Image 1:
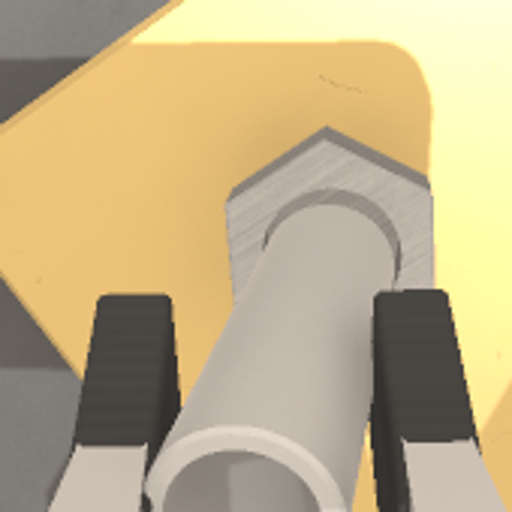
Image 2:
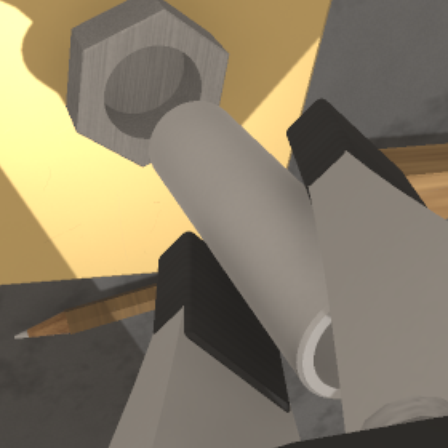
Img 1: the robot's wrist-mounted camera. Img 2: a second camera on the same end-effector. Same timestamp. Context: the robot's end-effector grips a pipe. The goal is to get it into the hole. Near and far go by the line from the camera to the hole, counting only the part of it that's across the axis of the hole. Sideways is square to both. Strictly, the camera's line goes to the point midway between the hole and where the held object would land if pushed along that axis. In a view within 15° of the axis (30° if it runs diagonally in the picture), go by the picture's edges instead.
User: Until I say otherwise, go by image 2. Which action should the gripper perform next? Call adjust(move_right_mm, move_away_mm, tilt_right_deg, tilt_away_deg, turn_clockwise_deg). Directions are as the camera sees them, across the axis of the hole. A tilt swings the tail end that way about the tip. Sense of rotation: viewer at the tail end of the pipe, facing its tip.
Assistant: adjust(-1.1, -3.4, -4, 5, 0)
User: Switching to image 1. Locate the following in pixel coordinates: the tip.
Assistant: (328, 267)
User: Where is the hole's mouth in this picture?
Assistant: (331, 257)
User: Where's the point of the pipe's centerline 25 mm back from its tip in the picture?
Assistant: (302, 343)
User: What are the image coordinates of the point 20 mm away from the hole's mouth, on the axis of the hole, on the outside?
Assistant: (327, 298)
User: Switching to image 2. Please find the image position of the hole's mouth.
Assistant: (153, 94)
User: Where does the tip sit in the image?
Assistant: (193, 144)
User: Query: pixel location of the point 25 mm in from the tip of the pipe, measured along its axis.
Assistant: (244, 205)
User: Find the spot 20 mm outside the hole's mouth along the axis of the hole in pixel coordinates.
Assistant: (183, 141)
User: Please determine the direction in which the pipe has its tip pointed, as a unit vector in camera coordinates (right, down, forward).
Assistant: [-0.32, -0.47, 0.83]
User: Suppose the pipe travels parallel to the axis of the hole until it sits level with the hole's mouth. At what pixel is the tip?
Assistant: (165, 103)
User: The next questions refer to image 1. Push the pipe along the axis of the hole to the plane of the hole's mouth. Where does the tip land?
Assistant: (331, 234)
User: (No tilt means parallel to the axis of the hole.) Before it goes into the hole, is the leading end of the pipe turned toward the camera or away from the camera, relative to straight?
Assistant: toward
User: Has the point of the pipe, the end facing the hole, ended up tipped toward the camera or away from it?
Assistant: Toward the camera
